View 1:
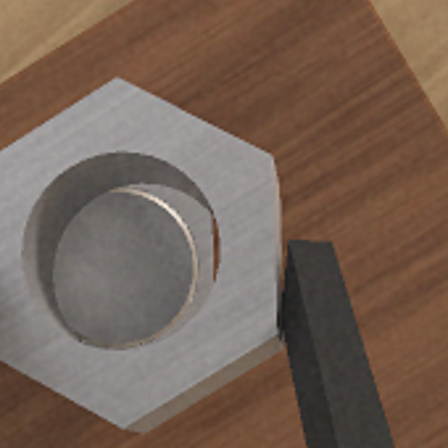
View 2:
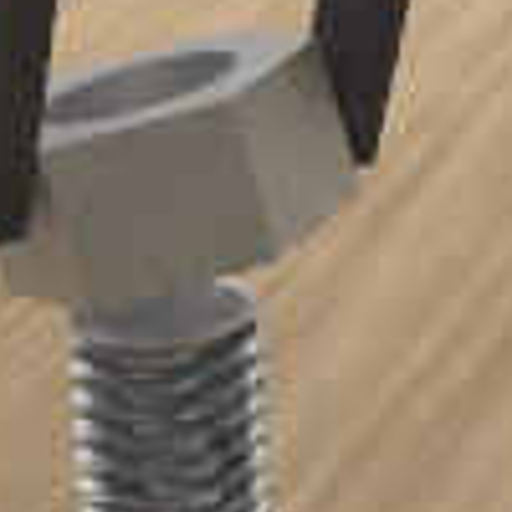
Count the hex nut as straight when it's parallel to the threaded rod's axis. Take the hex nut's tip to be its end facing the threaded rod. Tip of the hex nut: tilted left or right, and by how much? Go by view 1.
Right by 10°

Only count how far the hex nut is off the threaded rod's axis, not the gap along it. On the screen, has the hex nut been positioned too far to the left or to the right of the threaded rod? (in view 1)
It has been positioned too far to the right.

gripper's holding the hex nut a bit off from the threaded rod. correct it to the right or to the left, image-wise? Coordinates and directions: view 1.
to the left

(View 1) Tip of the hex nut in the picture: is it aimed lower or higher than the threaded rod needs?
lower

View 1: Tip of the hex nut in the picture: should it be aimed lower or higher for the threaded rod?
higher

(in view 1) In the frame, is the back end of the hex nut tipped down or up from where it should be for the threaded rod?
up
